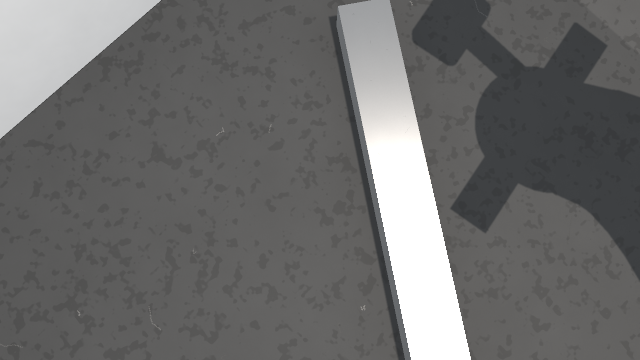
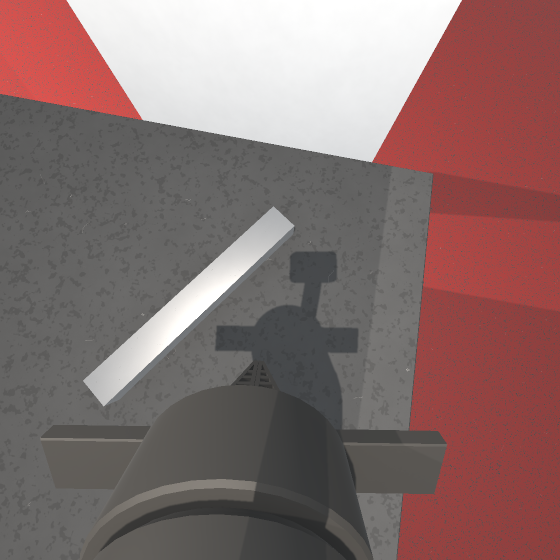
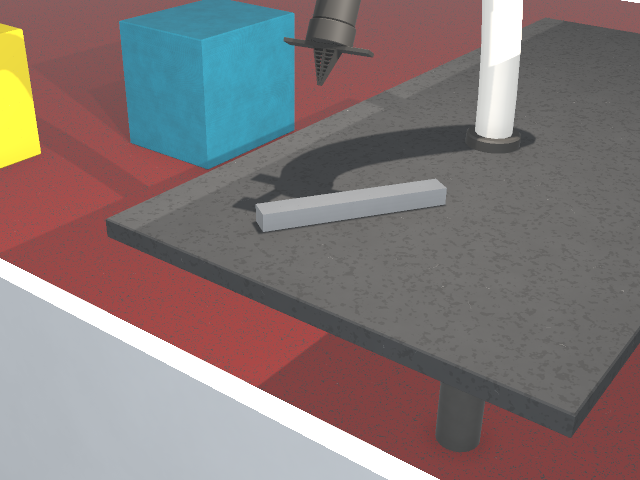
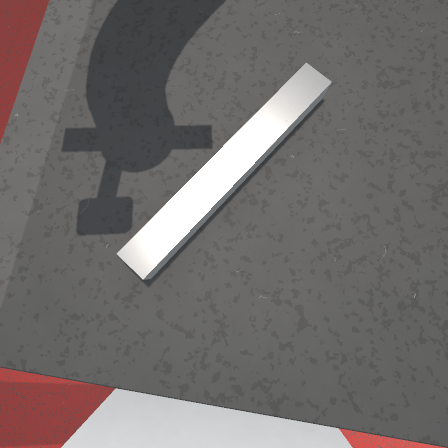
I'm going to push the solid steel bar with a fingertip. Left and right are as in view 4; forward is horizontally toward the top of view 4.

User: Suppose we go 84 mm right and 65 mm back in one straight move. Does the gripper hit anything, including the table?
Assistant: No
